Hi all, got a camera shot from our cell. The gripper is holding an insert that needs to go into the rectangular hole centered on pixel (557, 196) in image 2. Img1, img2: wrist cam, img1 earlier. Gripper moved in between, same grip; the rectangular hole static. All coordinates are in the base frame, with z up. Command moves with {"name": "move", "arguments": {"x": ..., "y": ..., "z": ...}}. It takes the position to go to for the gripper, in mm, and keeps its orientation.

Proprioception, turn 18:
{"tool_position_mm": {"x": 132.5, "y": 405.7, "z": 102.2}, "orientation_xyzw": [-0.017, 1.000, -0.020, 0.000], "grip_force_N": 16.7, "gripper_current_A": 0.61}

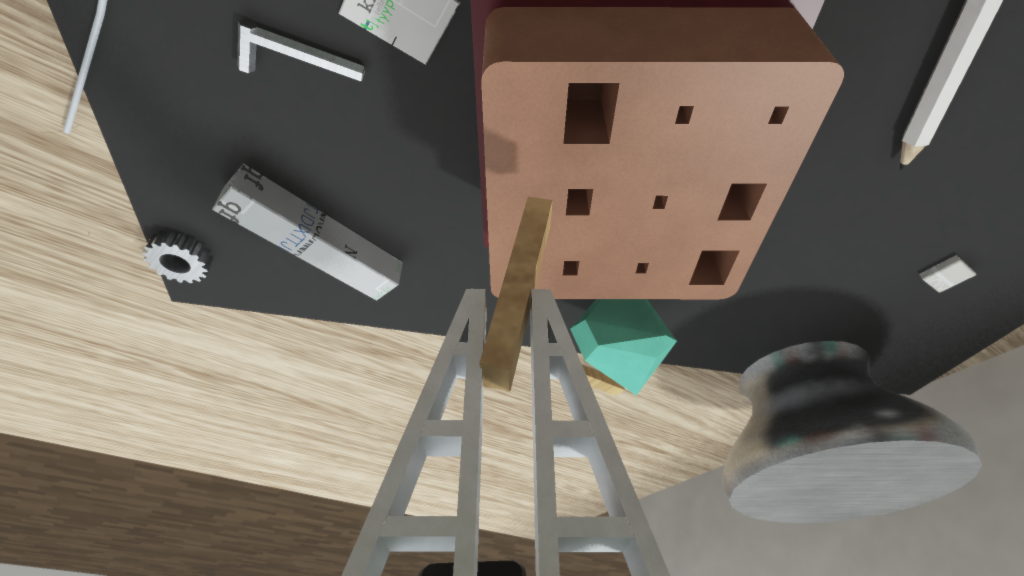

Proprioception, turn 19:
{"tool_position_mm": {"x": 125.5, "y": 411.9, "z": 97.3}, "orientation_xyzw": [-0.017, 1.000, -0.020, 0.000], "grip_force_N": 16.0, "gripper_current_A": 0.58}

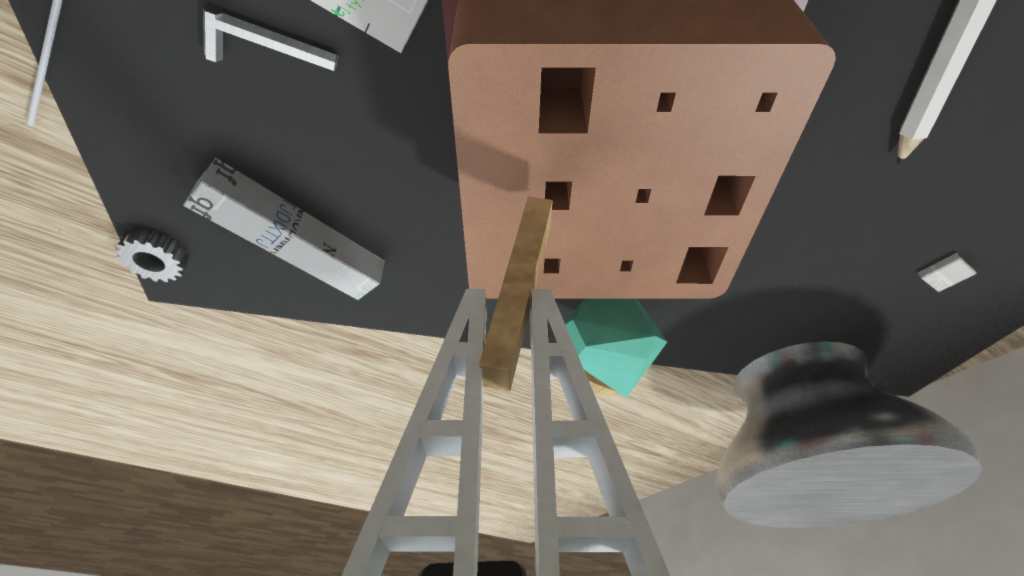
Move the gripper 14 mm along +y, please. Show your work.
Now at {"x": 125.5, "y": 411.9, "z": 97.3}
Move by {"x": 0.0, "y": 14.0, "z": 0.0}
x: 125.5 + 0.0 = 125.5
y: 411.9 + 14.0 = 425.9
z: 97.3 + 0.0 = 97.3
Answer: {"name": "move", "arguments": {"x": 125.5, "y": 425.9, "z": 97.3}}
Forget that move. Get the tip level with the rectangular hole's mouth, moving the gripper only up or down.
{"name": "move", "arguments": {"x": 125.5, "y": 411.9, "z": 88.6}}
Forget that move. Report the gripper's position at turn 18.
{"x": 132.5, "y": 405.7, "z": 102.2}
